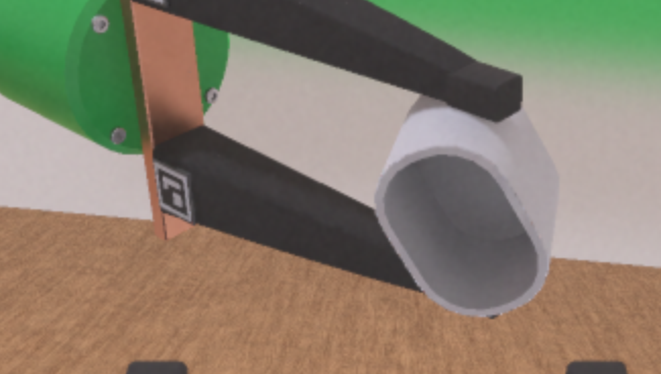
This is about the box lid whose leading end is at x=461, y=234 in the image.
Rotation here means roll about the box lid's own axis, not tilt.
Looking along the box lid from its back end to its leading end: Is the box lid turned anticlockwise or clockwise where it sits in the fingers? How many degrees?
29.0° clockwise
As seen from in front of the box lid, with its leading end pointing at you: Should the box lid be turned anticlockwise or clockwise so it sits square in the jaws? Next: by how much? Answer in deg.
29.0° clockwise
